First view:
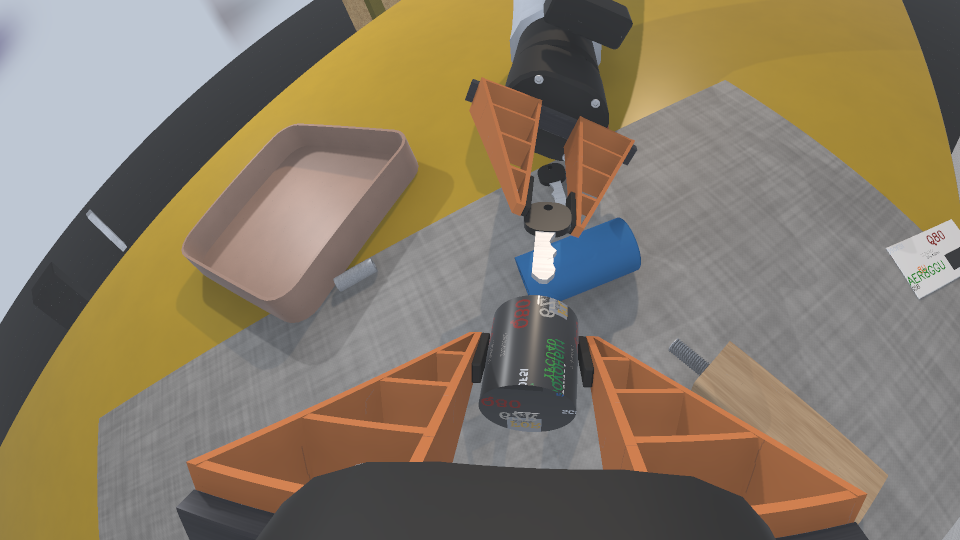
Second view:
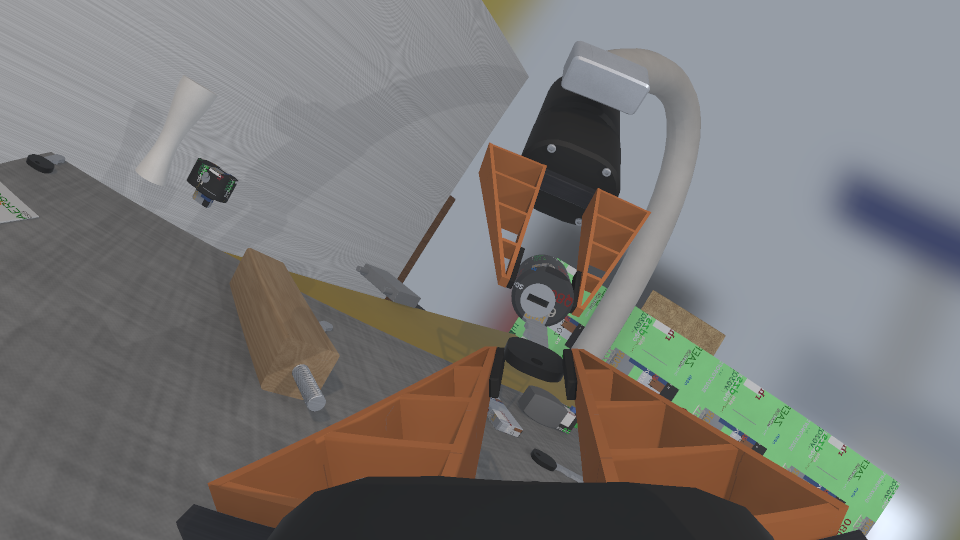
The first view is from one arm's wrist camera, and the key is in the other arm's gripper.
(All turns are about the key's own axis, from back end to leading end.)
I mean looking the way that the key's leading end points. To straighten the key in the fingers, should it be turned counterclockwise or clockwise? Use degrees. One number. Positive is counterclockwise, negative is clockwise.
+22
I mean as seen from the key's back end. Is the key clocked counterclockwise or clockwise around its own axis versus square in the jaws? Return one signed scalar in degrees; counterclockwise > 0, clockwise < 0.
-22
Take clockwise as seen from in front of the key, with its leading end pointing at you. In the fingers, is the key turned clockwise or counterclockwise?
counterclockwise
